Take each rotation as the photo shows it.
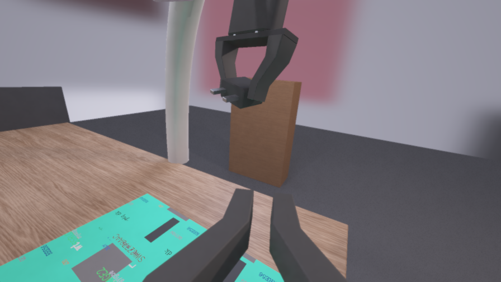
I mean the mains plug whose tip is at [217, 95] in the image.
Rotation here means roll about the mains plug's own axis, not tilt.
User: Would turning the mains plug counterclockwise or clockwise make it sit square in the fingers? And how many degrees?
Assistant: 14° counterclockwise
